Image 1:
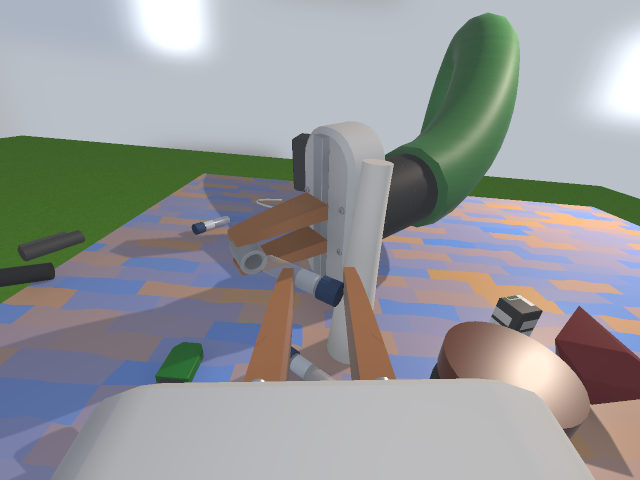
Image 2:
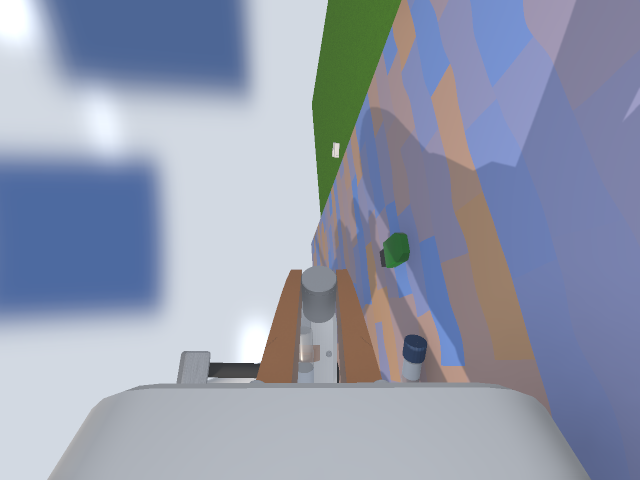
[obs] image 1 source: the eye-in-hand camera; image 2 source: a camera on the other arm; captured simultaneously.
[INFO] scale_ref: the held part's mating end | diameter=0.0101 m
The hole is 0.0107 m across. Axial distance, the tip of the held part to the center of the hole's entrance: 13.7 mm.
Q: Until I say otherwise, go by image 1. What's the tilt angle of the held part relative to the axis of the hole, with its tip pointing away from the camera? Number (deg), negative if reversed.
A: -12
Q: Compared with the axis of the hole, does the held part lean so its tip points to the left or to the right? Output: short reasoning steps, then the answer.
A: Tip at [266, 263]
30 mm back along its center line: [312, 283]
If it were straight, that would be at [290, 297]
The difference has a component of 27.5 px to the right
At about 2.04 px/mm, that's 27.5 / 2.04 = 13.5 mm
Its tail end leans asin(13.5 / 30) = 27° that way, so its tip points to the left
=> left
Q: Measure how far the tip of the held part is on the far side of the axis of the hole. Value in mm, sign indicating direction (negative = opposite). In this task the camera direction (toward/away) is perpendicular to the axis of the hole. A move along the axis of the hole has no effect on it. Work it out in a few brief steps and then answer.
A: Image 1: tip at [266, 263], hole at [254, 263]
Image 2: tip at [303, 330], hole at [319, 309]
Let g be the gap along the axis, d the offset away from image 1's camera, and s the offset to the right in image 1
s ≈ 5.7 mm
In image 1 it looks 3.5 mm out along the axis: 0.65 g + 0.76 d - 0.02 s = 3.5
In image 2 it looks -8.4 mm across the axis (right is positive): 0.94 d - 0.34 s = -8.4
Solving: g = 13.6 mm, d = -6.9 mm
=> -6.9
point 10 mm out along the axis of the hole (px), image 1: [260, 272]
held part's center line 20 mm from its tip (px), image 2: [304, 363]
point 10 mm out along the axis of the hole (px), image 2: [319, 321]
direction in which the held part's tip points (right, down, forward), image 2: [-0.02, -0.98, -0.18]
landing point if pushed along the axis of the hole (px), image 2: [302, 314]
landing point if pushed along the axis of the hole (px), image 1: [257, 250]
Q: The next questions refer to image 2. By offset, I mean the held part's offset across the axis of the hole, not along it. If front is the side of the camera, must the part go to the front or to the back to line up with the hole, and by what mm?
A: To the back, 2.7 mm.
